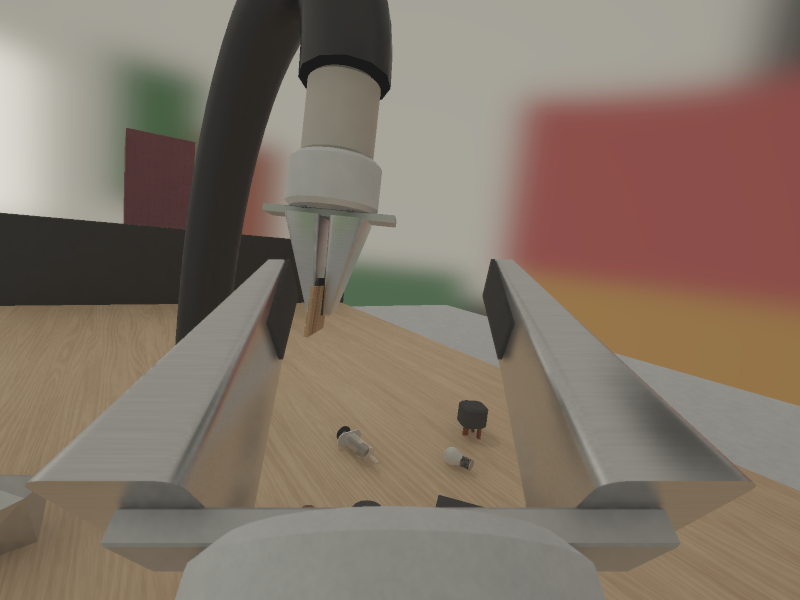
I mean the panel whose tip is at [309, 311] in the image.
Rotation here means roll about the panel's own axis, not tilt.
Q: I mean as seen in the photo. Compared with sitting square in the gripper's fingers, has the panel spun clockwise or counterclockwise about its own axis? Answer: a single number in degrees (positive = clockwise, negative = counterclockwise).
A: 2
